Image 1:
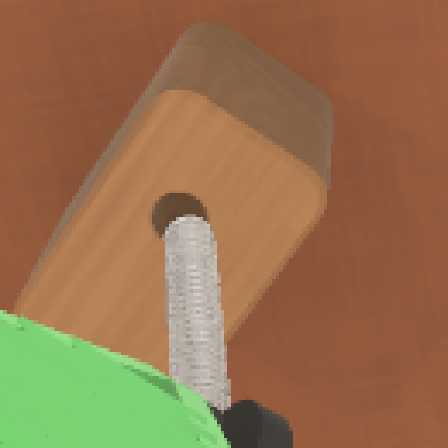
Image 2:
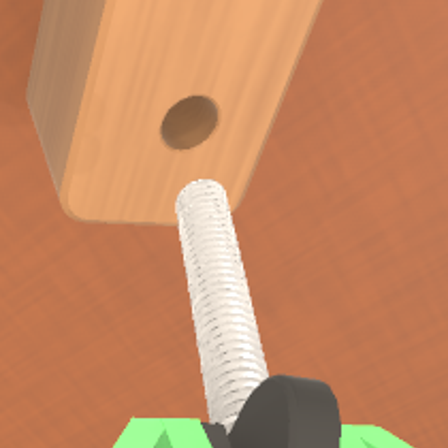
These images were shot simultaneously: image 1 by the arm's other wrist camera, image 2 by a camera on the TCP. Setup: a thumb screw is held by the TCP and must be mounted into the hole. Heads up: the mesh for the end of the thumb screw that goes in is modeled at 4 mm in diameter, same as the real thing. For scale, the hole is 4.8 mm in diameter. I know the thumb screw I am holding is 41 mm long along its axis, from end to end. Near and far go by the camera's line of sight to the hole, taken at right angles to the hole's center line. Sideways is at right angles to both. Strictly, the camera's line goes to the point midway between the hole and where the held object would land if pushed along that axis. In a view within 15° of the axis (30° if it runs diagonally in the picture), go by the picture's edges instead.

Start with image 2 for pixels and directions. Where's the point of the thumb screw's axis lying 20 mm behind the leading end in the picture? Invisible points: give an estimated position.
(227, 337)
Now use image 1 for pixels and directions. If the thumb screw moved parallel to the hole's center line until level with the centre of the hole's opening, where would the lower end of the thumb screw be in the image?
(200, 198)
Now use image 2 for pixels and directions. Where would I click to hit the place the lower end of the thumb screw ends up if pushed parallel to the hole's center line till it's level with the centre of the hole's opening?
(174, 153)
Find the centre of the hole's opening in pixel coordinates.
(189, 124)
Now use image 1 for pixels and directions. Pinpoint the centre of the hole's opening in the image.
(179, 219)
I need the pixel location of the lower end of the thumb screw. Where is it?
(189, 236)
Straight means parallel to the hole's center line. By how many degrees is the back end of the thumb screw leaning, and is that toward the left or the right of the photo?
9.3°, toward the right.
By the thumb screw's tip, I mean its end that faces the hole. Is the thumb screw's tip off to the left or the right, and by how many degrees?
The left, 9.3°
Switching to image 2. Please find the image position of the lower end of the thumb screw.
(200, 199)
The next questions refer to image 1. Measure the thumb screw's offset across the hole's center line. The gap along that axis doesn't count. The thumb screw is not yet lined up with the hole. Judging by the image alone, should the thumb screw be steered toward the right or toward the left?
Toward the left
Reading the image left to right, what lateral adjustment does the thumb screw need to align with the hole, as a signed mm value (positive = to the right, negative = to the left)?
-1 mm
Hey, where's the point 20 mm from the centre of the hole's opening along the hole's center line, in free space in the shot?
(146, 318)
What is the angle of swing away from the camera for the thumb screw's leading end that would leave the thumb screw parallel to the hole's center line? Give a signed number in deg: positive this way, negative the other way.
2.4
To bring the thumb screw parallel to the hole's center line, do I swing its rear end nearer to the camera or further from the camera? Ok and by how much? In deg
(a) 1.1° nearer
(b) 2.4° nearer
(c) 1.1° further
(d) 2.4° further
b
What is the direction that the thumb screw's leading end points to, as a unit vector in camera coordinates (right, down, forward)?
[-0.04, -0.45, 0.89]
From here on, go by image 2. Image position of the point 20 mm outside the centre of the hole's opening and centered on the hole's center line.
(260, 241)
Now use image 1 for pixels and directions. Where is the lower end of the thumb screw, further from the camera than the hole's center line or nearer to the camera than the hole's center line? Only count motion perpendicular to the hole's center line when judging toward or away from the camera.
nearer
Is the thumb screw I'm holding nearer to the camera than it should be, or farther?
It's nearer than it should be.
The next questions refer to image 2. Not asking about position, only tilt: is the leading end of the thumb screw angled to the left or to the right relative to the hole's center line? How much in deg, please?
7.3° right
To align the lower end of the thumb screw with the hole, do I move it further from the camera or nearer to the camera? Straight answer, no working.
nearer
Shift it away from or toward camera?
Toward
